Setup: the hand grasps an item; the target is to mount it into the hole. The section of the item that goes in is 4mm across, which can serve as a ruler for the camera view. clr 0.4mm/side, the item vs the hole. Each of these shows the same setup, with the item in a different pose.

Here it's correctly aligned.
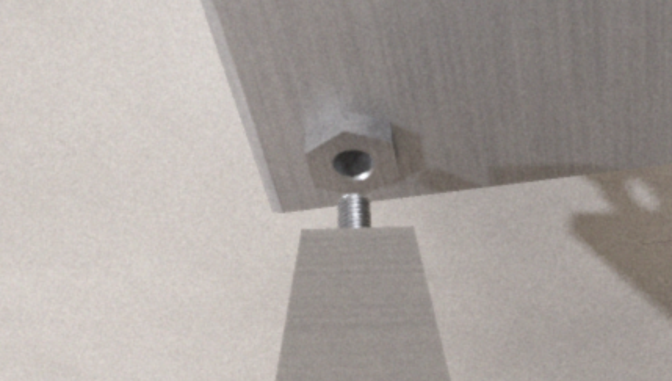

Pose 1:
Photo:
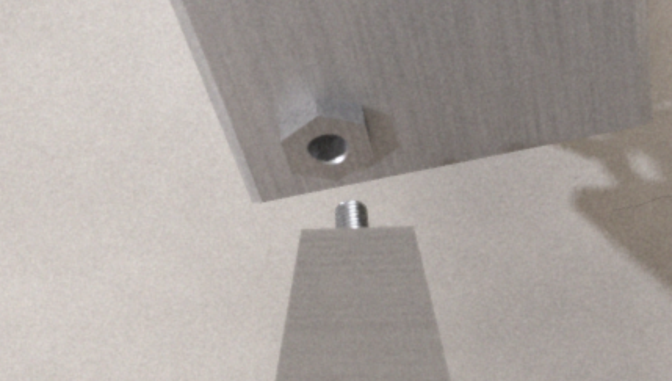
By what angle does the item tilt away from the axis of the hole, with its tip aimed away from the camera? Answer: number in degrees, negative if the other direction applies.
5
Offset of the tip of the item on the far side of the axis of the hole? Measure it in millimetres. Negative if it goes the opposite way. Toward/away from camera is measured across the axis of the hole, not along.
0.6
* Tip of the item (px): [351, 210]

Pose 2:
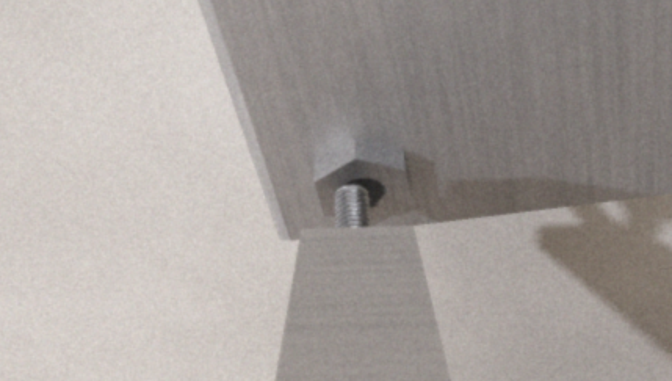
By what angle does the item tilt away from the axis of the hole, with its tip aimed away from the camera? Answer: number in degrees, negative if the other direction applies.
-7
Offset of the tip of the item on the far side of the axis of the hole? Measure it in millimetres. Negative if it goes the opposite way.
-0.4
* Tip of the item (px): [351, 193]

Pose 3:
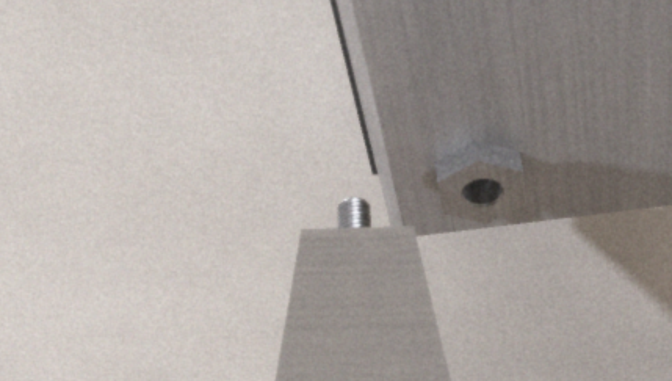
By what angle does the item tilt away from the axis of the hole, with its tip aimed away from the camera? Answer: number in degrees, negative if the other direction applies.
3
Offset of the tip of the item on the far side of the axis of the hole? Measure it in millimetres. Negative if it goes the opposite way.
-7.1
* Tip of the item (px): [354, 207]

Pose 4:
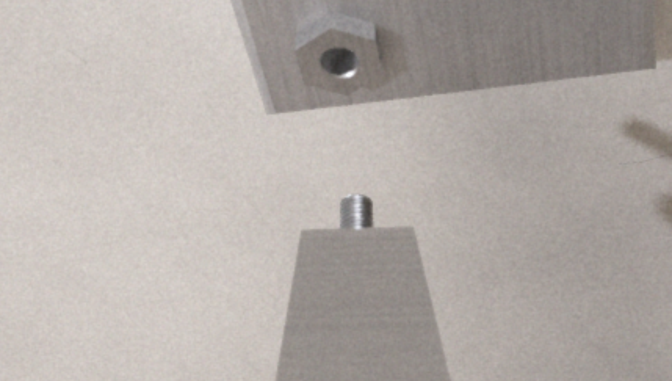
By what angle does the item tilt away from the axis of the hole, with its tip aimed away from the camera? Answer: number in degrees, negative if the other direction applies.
0
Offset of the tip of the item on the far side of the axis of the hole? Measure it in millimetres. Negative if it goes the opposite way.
2.3
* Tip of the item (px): [356, 203]

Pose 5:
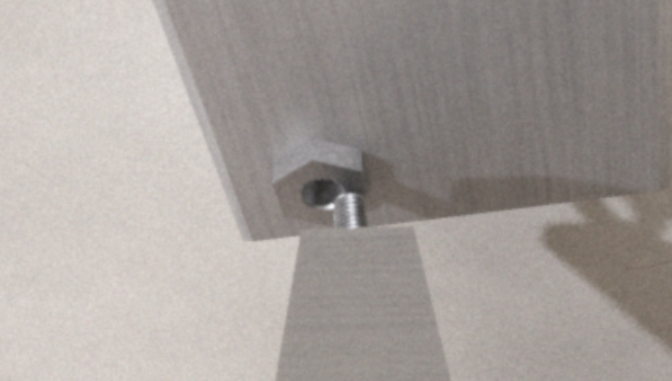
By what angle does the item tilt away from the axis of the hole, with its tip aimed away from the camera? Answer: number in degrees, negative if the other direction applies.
-1
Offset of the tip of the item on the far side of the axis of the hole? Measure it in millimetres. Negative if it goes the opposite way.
0.4
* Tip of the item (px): [349, 203]
